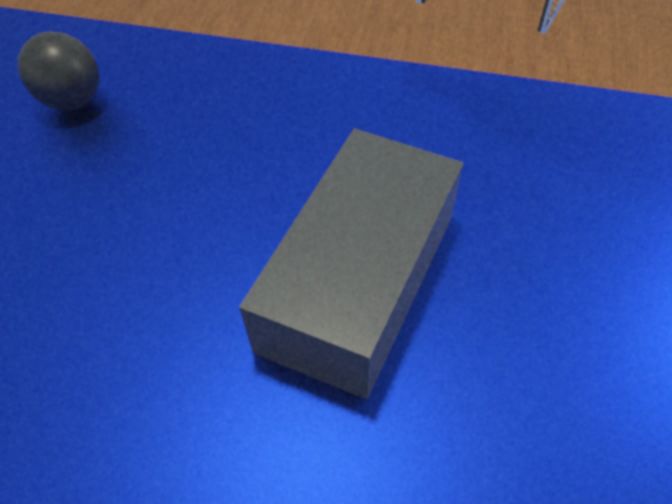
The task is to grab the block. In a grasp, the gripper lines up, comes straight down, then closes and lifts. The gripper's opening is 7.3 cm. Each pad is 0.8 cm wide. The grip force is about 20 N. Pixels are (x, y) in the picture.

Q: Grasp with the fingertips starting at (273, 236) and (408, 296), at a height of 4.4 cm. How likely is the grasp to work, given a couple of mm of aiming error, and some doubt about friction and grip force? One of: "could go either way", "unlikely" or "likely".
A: could go either way
